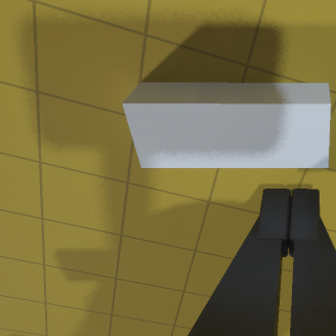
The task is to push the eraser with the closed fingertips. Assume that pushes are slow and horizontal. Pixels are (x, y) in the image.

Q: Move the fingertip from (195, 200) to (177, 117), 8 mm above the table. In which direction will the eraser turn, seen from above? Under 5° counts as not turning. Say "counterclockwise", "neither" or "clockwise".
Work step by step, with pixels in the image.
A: In the image, it goes mostly up.
The center of mass is at (234, 125). Projected to the push's height, it's at (233, 129).
The push's line passes left of the center of mass.
Pushing up, left of the center of mass, turns it clockwise.
Answer: clockwise
